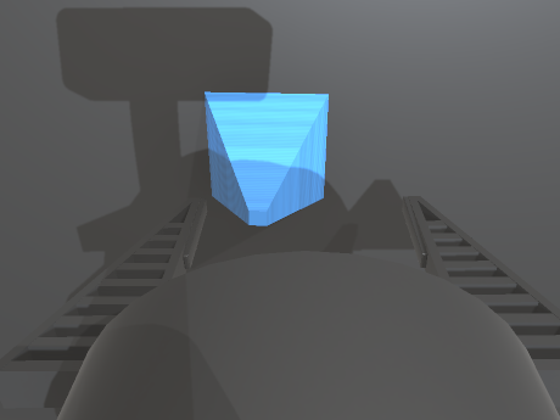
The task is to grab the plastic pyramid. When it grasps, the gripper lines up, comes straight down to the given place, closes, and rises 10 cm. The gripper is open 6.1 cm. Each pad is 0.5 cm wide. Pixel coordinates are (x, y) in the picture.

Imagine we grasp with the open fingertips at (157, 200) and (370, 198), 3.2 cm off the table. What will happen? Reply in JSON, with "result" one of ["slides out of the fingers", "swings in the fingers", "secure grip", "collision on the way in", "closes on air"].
{"result": "secure grip"}
